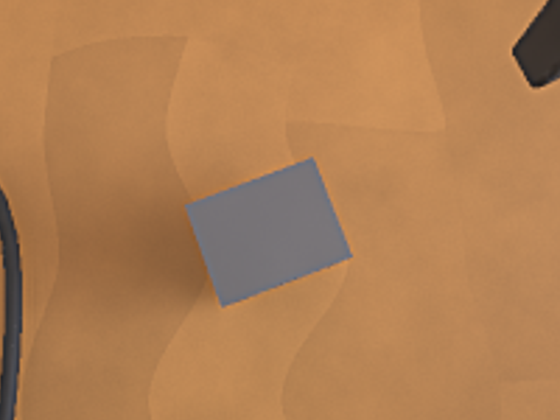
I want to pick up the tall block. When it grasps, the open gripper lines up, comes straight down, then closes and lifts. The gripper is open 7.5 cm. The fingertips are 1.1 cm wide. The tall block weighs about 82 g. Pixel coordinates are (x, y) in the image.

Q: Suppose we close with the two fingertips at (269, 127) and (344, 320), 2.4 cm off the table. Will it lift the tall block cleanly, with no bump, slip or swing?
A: Yes.
